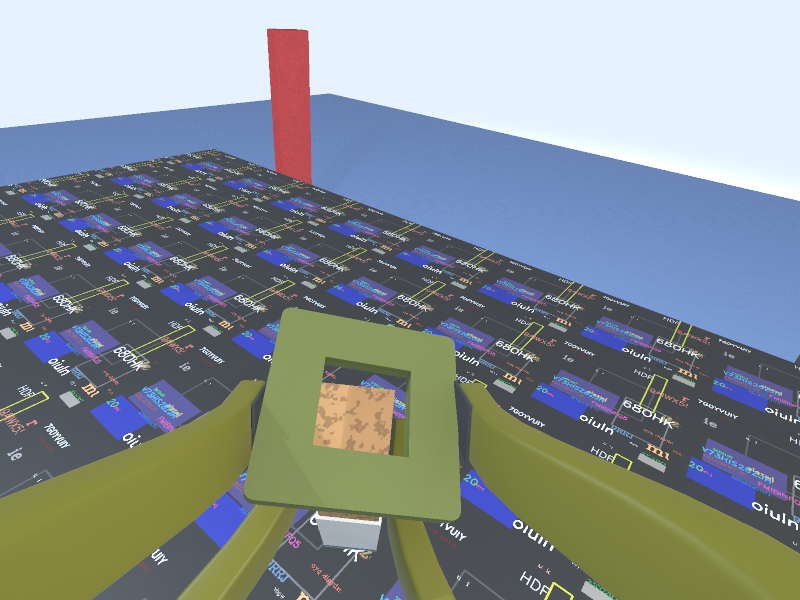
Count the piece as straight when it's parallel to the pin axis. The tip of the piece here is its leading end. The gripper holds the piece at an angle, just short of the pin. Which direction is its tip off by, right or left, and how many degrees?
Left, 12 degrees
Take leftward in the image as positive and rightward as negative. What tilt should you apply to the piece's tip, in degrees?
-12°
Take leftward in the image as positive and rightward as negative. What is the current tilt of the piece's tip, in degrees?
12°
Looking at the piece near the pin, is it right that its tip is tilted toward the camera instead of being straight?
No
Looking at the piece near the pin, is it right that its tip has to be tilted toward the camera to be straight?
Yes
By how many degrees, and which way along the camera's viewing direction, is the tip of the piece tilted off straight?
2° away from the camera
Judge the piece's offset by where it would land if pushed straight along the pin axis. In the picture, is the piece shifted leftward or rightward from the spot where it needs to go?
It's shifted rightward.
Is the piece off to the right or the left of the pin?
It's off to the right.
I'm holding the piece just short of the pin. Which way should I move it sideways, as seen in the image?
Left.
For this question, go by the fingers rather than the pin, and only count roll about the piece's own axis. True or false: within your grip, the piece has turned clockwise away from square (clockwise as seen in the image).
True
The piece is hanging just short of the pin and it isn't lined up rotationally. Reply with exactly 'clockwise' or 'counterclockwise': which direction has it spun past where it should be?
counterclockwise
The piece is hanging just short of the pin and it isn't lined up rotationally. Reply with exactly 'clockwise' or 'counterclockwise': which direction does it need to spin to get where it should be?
clockwise
